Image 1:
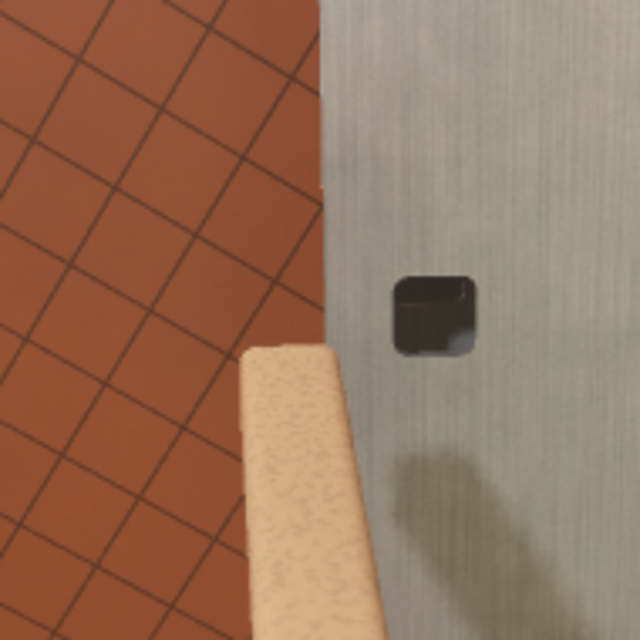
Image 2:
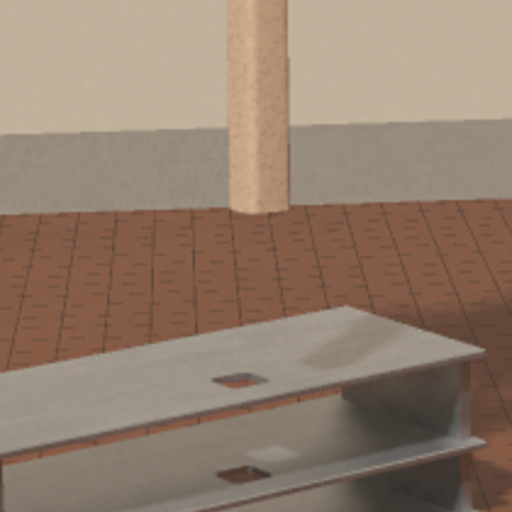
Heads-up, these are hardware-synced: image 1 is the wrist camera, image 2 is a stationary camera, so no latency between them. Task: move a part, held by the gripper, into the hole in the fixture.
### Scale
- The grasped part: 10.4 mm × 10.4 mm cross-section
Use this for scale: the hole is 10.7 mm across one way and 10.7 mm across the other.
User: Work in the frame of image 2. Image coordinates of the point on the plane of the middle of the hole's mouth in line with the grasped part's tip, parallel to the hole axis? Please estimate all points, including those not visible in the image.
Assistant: (265, 401)
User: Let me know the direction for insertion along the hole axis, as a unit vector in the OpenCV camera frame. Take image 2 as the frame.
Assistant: [0.03, 0.98, 0.18]
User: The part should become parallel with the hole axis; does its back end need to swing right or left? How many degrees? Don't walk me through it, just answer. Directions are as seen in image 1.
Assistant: 2.9° left
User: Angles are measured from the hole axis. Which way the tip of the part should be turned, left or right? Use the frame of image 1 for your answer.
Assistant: It should be turned to the right.
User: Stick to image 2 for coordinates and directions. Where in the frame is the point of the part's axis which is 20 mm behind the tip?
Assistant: (258, 118)
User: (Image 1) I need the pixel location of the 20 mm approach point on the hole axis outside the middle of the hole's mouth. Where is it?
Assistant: (444, 368)
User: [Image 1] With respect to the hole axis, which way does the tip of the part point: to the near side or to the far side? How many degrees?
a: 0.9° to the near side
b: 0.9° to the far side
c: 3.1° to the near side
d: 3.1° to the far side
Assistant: c
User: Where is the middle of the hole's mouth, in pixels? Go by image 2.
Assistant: (240, 380)
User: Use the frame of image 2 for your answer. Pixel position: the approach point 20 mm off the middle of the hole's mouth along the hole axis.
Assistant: (237, 292)
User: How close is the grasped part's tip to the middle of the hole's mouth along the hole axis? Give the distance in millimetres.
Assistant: 42.0 mm
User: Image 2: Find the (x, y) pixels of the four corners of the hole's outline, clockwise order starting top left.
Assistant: (206, 379), (246, 371), (273, 381), (233, 389)
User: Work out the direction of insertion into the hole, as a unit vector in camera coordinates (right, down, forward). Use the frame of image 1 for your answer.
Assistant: [-0.01, -0.36, 0.93]
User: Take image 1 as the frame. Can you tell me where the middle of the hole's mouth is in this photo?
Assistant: (435, 316)
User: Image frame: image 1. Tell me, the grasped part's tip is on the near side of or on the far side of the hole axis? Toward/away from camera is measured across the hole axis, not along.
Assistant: near side
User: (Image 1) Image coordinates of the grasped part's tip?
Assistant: (289, 390)
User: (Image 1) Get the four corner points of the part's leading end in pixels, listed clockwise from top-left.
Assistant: (243, 349), (335, 347), (335, 430), (245, 433)
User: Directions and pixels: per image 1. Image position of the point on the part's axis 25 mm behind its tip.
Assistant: (301, 491)
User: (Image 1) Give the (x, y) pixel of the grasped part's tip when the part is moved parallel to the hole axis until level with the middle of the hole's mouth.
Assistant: (293, 277)
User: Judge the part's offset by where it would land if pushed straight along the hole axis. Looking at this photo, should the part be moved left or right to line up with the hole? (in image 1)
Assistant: It should be moved right.
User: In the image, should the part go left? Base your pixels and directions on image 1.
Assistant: No
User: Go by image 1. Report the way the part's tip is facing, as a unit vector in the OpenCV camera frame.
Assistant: [-0.07, -0.40, 0.91]
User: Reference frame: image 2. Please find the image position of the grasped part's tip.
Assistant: (260, 211)
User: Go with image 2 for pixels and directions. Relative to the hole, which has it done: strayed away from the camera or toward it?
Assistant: toward
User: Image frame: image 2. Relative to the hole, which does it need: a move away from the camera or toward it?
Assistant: away
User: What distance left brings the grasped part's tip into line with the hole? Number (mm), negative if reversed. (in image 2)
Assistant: 5.3
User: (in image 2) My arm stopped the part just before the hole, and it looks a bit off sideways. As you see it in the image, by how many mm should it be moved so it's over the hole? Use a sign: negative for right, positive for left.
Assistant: +5.3 mm
